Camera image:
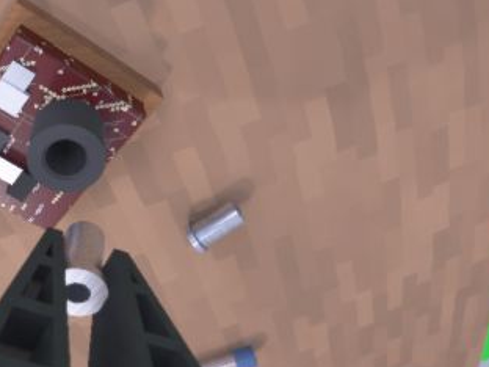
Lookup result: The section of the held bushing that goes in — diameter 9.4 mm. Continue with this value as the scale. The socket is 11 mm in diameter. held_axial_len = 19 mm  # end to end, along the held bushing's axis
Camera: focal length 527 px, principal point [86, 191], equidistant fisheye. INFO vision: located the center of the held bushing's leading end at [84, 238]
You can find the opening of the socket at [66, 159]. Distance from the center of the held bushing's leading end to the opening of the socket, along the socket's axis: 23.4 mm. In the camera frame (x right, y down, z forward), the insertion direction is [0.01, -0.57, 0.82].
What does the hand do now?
Tilt the held bushing's back end 4° right and 4° to the far side, pivoting on its leading end. Move the held bushing 5.6 mm left and 6.4 mm to the near side. Then guide it straight in.
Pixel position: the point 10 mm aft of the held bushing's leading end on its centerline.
[80, 264]
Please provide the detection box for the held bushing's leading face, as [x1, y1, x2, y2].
[64, 221, 104, 254]
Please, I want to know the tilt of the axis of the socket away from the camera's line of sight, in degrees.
31
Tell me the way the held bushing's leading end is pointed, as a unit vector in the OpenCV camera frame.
[0.08, -0.50, 0.86]
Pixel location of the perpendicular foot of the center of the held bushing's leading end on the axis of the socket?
[61, 214]
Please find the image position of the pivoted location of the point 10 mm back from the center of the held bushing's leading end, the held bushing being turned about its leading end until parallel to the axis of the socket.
[84, 267]
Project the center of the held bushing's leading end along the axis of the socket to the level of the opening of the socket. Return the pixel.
[86, 181]
